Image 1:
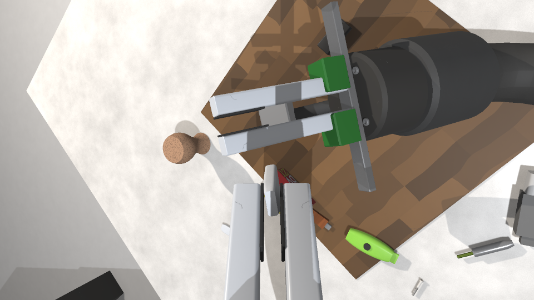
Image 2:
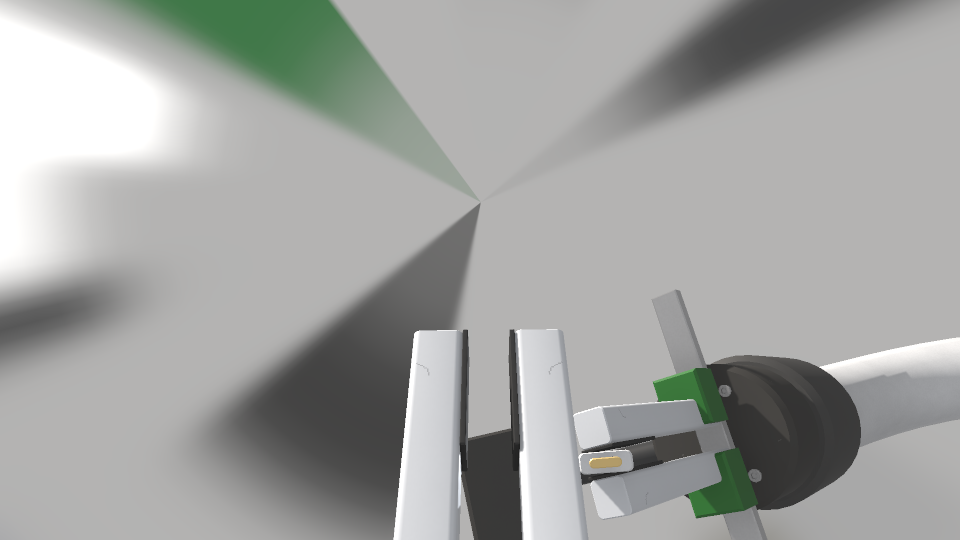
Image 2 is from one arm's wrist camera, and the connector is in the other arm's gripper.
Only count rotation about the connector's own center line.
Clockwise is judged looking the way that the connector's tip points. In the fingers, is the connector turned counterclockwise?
yes

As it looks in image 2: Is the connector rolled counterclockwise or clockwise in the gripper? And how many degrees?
clockwise, 8 deg

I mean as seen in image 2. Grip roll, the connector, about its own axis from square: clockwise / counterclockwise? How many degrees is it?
clockwise, 8 deg

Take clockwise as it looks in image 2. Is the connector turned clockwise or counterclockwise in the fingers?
clockwise
